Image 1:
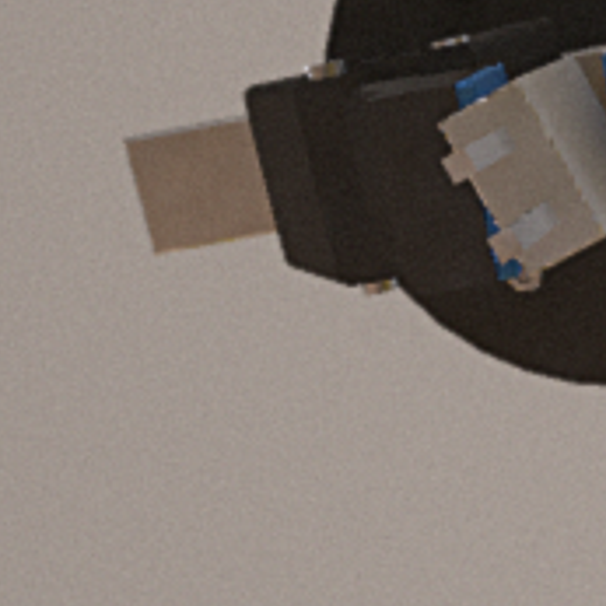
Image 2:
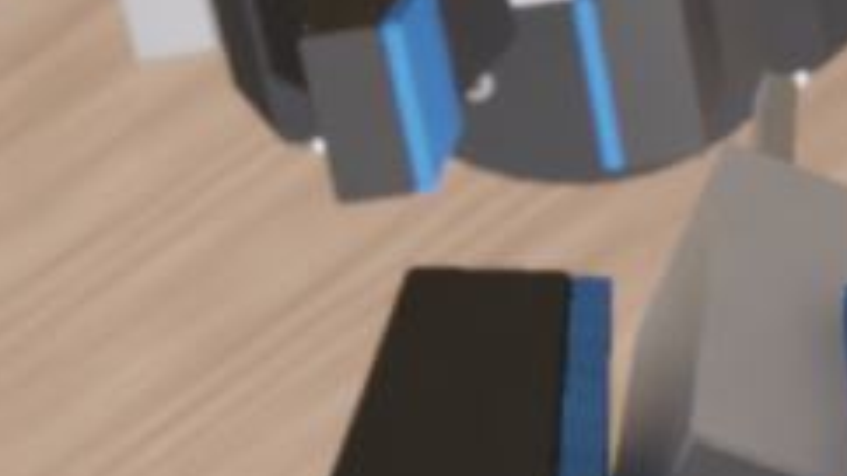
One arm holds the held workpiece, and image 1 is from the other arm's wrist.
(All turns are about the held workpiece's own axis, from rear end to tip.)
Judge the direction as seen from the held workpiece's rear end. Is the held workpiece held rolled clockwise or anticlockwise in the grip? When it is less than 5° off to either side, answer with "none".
Clockwise

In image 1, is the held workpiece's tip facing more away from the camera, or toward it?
Toward

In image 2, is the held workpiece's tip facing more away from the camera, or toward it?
Away
